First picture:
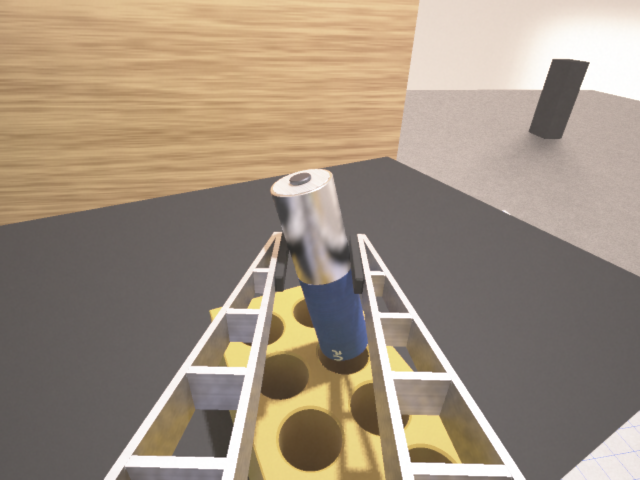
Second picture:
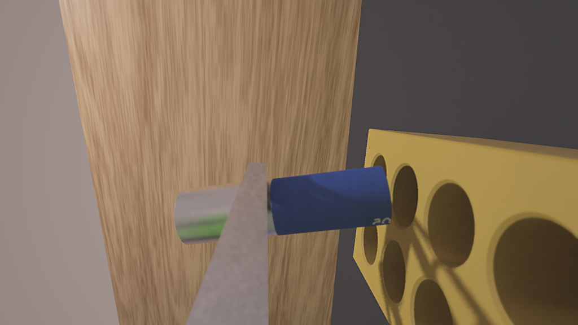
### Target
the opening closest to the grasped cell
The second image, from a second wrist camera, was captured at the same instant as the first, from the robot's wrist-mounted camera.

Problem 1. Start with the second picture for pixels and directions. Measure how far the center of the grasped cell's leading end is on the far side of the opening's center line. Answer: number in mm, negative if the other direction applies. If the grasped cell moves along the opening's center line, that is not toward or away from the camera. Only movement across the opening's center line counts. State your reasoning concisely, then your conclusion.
The second picture: tip at [384, 194], opening at [402, 196]
The first picture: tip at [344, 341], opening at [343, 351]
Let g be the gap along the axis, d the offset away from the second picture's camera, and s the offset downward in the second picture
s ≈ 0.0 mm
In the second picture it looks 5.1 mm out along the axis: 0.92 g + 0.4 d = 5.1
In the first picture it looks 0.0 mm across the axis (right is positive): -0.72 d - 0.69 s = 0.0
Solving: g = 5.5 mm, d = 0.0 mm
Final answer: 0.0
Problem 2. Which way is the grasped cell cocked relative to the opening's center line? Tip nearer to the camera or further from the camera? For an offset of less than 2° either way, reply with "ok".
nearer
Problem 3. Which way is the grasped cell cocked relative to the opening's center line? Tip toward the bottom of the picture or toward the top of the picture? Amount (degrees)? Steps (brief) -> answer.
Tip at [384, 194]
50 mm back along its center line: [229, 211]
If it were straight, that would be at [223, 182]
The difference has a component of 29.8 px toward the bottom of the picture
At about 3.19 px/mm, that's 29.8 / 3.19 = 9.3 mm
Its back end leans asin(9.3 / 50) = 11° that way, so its tip points toward the top of the picture
Final answer: up, 11°
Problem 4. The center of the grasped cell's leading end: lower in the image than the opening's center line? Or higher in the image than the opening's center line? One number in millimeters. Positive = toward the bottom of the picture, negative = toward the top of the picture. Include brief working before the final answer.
Tip at [384, 194], opening at [402, 196]
Gap along the axis ≈ 5.5 mm
Pushed straight in, it lands at [402, 195]
Its miss has a component of 0.1 px toward the top of the picture
Scale that way ≈ 3.2 px/mm
Offset = 0.1 / 3.2 = 0.0 mm
Final answer: 0.0
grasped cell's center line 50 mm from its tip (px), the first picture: [313, 226]
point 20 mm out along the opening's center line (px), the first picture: [347, 312]
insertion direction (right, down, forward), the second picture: [1.00, 0.08, 0.05]
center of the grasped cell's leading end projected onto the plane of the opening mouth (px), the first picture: [343, 351]
